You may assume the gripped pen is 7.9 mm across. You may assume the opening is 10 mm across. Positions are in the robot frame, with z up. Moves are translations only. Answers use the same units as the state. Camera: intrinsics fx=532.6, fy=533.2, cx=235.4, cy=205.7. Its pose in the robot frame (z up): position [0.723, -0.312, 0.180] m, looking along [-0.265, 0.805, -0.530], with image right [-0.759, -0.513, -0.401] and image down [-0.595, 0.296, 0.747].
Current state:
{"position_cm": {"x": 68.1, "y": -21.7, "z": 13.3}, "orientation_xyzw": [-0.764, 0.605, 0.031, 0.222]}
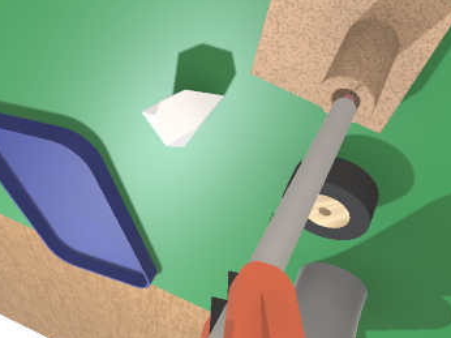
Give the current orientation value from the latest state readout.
[-0.764, 0.605, 0.031, 0.222]
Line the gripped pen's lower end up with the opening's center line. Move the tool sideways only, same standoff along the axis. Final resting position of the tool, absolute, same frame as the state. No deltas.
{"x": 68.0, "y": -21.2, "z": 13.3}
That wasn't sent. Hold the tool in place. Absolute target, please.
{"x": 68.1, "y": -21.7, "z": 13.3}
